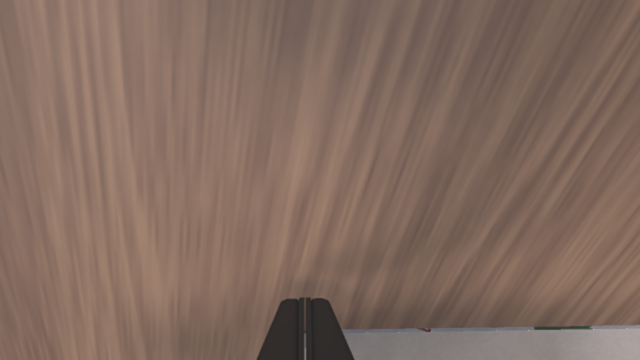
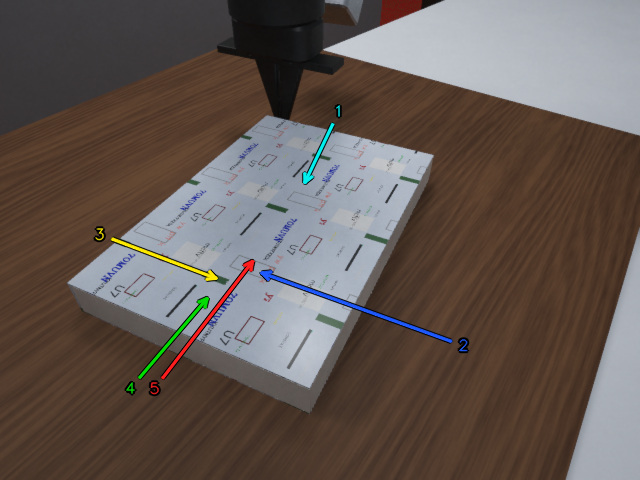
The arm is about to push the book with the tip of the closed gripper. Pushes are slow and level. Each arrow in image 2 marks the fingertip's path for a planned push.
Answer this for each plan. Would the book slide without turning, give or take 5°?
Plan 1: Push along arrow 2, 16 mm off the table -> No.
